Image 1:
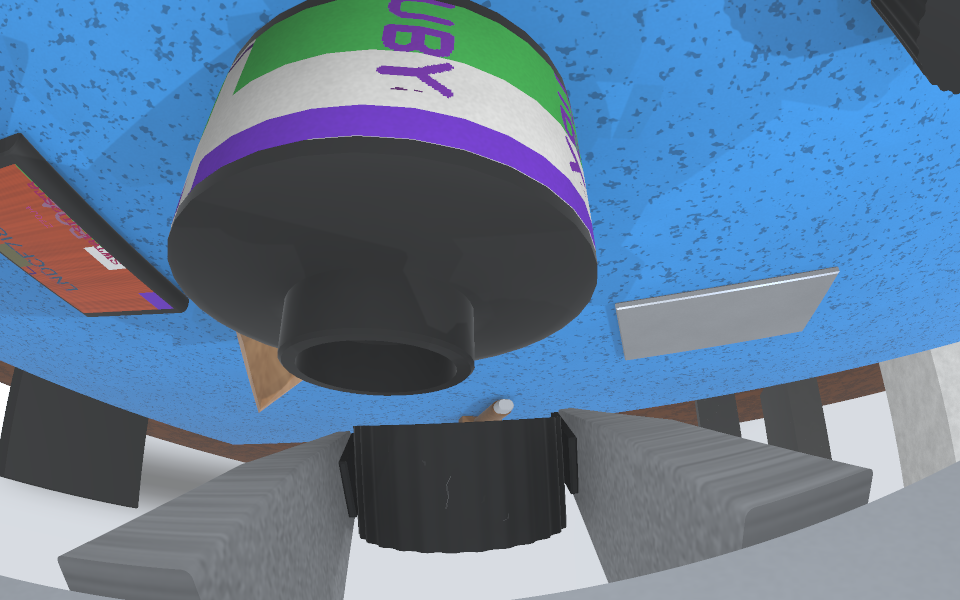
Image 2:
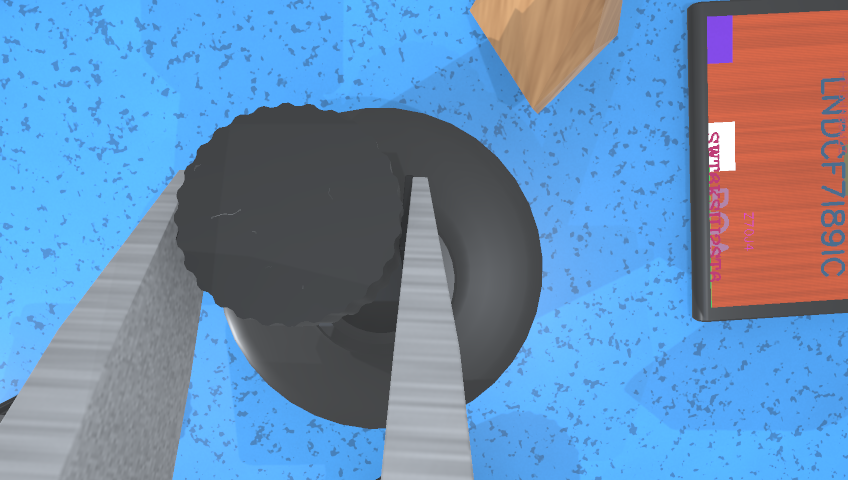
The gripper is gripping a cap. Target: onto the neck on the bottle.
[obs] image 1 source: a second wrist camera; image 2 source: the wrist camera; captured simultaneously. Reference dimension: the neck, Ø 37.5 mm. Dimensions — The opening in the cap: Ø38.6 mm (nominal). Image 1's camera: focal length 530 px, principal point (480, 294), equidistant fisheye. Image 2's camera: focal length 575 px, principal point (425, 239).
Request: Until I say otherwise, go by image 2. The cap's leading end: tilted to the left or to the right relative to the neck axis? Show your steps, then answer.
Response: Leading end at (311, 230)
20 mm back along its center line: (291, 213)
If it were straight, that would be at (293, 237)
The difference has a component of 3.0 px to the left
At about 5.34 px/mm, that's 3.0 / 5.34 = 0.6 mm
Its rear end leans asin(0.6 / 20) = 2° that way, so its leading end points to the right
So: right

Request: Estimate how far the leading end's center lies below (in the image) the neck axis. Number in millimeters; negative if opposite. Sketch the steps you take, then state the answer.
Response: Leading end at (311, 230), neck at (379, 281)
Gap along the axis ≈ 7.4 mm
Pushed straight on, it lands at (316, 228)
Its miss has a component of 53.1 px toward the top of the picture
Scale that way ≈ 4.19 px/mm
Offset = 53.1 / 4.19 = 12.7 mm
So: -12.7

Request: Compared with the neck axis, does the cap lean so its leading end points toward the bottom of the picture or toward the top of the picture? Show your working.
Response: Leading end at (311, 230)
20 mm back along its center line: (291, 213)
If it were straight, that would be at (293, 237)
The difference has a component of 23.5 px toward the top of the picture
At about 5.29 px/mm, that's 23.5 / 5.29 = 4.4 mm
Its rear end leans asin(4.4 / 20) = 13° that way, so its leading end points toward the bottom of the picture
So: down
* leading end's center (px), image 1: (457, 422)
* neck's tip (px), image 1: (375, 370)
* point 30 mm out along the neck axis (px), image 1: (370, 531)
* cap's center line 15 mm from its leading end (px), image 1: (460, 495)
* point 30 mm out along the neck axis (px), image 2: (371, 305)
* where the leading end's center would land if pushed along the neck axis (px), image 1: (456, 388)
